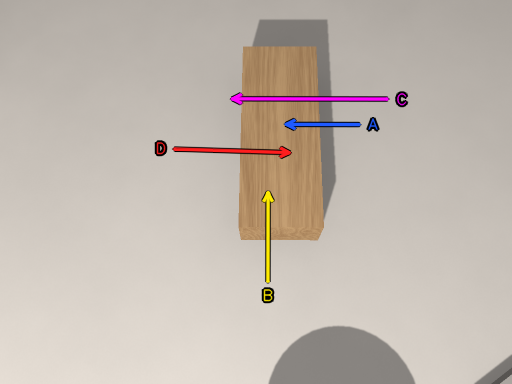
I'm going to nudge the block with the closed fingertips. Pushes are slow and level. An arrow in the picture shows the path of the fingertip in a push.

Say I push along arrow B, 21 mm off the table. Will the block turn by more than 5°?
No.
